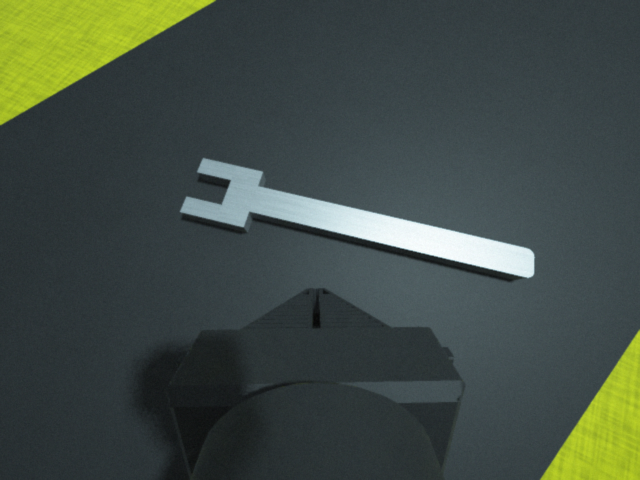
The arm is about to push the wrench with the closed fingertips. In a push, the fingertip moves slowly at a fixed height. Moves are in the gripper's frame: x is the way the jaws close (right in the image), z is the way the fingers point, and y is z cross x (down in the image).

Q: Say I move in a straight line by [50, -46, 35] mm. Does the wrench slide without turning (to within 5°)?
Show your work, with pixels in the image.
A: The push goes from [316, 294] to [396, 197].
In the image, it goes mostly up.
The center of mass is at [340, 222].
The push's line passes right of the center of mass.
Pushing up, right of the center of mass, turns it counterclockwise.
Answer: No

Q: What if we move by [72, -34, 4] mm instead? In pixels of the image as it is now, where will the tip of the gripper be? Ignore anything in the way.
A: [453, 232]

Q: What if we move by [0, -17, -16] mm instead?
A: [315, 280]

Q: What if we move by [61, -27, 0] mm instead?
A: [433, 247]

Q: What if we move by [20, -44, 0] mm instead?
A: [355, 215]

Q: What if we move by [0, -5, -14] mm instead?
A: [315, 299]
